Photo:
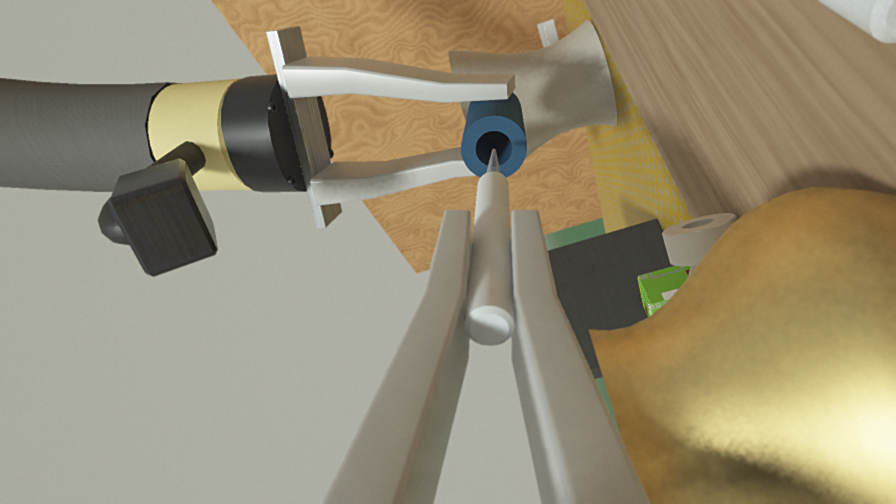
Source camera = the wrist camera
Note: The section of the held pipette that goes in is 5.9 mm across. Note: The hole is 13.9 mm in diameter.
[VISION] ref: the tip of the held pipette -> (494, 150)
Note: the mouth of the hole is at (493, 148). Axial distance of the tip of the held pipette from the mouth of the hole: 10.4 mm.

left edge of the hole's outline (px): (475, 148)
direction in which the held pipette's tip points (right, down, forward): [0.08, -0.49, 0.87]
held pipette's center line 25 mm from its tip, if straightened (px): (493, 175)
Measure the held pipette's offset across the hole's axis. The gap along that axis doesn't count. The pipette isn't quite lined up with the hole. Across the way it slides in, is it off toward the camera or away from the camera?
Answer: toward
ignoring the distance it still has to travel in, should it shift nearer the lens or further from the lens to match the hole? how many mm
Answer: further from the lens, 2.9 mm
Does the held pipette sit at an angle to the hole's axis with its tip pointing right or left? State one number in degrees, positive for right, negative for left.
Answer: 0
